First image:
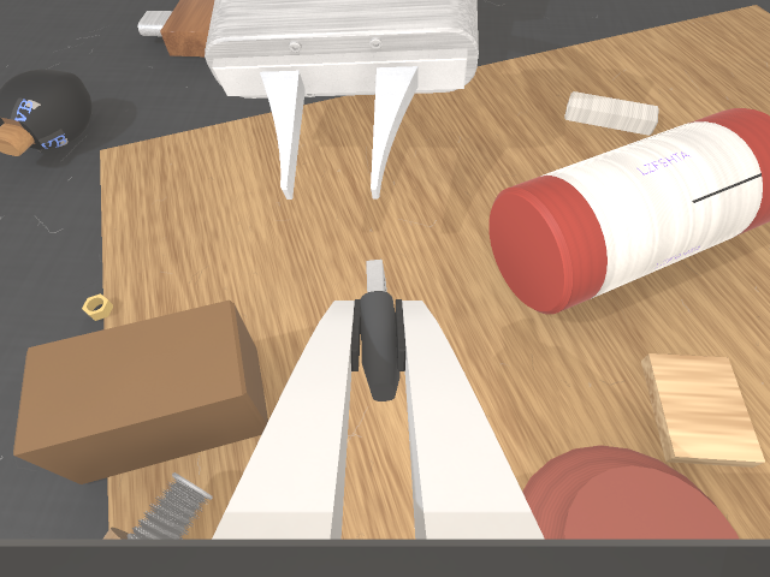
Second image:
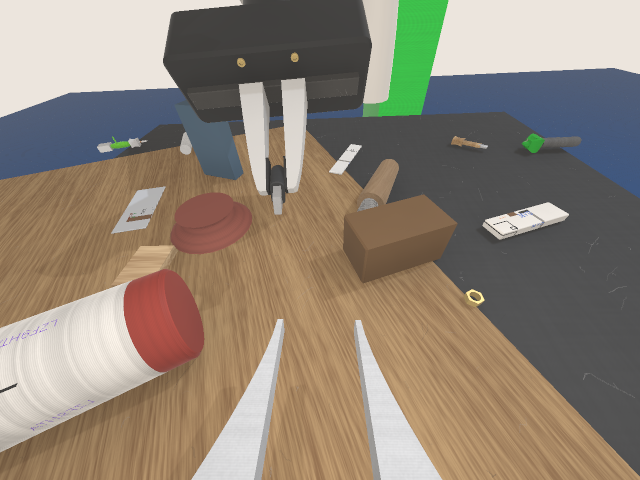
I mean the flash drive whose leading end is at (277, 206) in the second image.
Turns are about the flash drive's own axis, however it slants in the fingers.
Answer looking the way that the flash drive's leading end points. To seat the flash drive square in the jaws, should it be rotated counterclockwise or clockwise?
clockwise

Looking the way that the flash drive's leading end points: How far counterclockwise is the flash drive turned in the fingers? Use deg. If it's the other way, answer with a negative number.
6

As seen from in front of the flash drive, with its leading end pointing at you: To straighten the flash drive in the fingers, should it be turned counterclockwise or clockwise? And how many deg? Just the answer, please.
counterclockwise, 6°

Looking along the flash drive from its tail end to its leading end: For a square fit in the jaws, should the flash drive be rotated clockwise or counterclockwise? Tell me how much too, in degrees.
clockwise, 6°
